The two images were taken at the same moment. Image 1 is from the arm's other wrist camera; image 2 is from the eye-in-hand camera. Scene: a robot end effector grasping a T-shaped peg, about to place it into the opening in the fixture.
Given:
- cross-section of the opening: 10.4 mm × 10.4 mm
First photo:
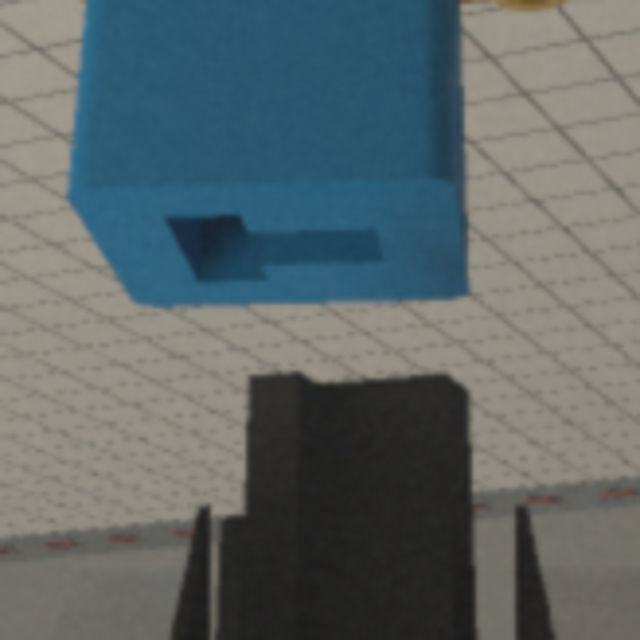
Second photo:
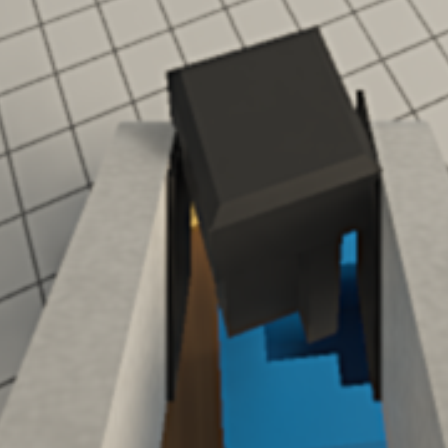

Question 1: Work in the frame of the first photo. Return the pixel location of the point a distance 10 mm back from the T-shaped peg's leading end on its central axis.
(369, 613)
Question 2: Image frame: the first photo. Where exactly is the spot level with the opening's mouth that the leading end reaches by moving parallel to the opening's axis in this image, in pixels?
(369, 245)
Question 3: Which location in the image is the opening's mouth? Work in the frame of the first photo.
(280, 248)
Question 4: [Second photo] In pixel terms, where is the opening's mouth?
(318, 325)
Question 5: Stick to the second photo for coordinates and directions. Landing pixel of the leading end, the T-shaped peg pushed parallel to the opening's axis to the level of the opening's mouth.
(270, 331)
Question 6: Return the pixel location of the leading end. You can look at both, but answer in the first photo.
(369, 389)
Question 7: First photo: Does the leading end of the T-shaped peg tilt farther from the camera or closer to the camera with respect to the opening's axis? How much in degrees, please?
Closer, 2°
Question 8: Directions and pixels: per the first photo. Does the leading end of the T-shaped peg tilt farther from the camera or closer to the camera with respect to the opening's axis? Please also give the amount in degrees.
Closer, 2°
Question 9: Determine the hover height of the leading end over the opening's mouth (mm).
7.2 mm
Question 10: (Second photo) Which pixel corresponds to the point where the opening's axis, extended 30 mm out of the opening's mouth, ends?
(329, 158)
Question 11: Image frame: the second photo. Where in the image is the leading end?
(270, 297)
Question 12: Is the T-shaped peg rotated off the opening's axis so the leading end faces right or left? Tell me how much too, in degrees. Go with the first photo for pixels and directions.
0°
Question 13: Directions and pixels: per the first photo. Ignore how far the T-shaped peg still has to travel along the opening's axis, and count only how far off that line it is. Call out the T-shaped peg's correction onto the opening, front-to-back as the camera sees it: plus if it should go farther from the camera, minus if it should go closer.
+0.7 mm
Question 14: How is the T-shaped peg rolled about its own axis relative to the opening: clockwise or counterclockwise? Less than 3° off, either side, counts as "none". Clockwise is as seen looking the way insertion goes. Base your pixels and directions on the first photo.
Counterclockwise
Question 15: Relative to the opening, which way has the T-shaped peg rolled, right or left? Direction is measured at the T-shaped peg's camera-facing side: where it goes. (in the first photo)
Left
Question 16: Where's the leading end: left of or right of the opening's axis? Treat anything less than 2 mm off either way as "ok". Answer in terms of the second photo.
Left
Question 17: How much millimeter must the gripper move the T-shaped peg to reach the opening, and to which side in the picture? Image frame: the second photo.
4.6 mm to the right
